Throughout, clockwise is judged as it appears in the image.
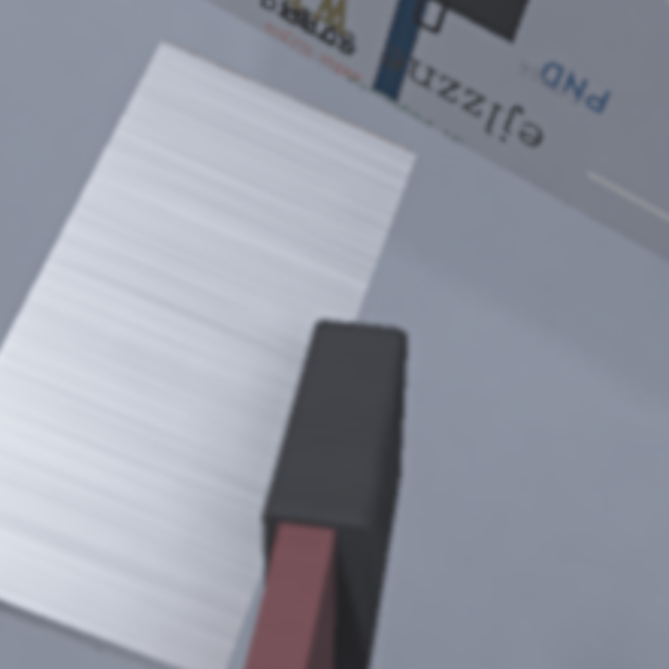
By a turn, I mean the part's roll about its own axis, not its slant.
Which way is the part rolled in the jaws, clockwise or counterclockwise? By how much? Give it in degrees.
18° clockwise
